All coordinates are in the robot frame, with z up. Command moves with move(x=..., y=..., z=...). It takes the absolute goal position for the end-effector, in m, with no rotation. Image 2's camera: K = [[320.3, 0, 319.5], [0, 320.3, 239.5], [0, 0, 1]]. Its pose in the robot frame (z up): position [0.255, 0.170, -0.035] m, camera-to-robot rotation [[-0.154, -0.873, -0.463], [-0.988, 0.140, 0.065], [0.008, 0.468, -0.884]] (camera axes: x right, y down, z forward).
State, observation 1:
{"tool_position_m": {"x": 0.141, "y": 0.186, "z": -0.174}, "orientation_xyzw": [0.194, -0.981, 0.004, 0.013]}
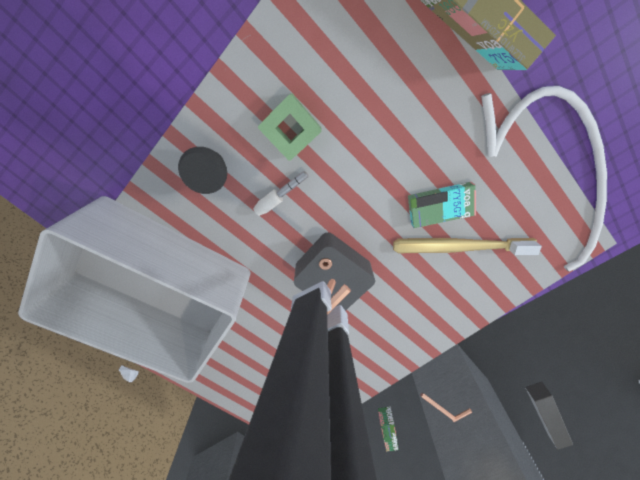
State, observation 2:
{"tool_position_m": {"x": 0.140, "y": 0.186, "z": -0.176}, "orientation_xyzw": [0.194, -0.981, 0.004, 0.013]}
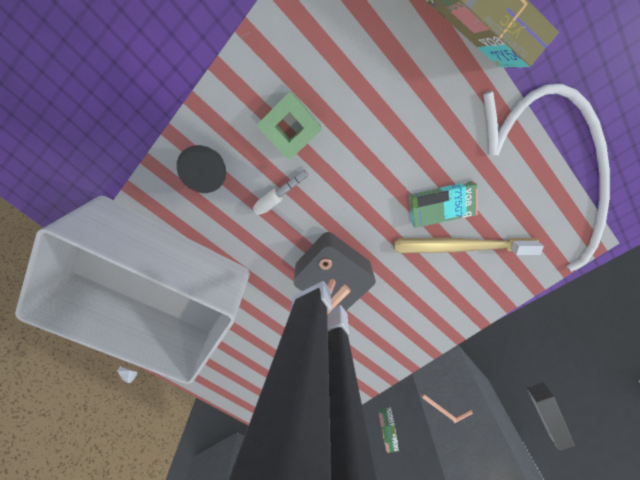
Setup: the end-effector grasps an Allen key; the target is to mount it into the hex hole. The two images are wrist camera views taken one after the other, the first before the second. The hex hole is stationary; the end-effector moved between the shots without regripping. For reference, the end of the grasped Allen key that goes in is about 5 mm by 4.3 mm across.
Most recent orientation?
[0.194, -0.981, 0.004, 0.013]
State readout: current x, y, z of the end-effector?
{"x": 0.140, "y": 0.186, "z": -0.176}
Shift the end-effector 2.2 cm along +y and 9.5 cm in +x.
move(x=0.235, y=0.208, z=-0.176)
